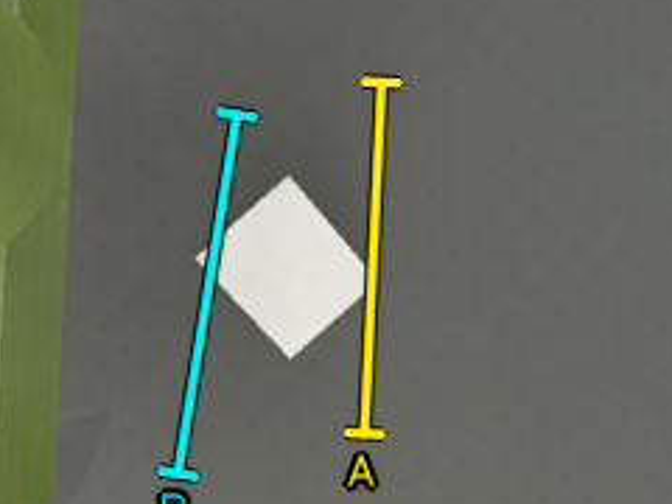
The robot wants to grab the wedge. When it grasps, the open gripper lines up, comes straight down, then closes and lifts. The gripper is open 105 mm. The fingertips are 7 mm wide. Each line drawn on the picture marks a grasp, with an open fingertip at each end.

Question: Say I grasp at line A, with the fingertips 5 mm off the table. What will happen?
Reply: It slips out as the fingers close.
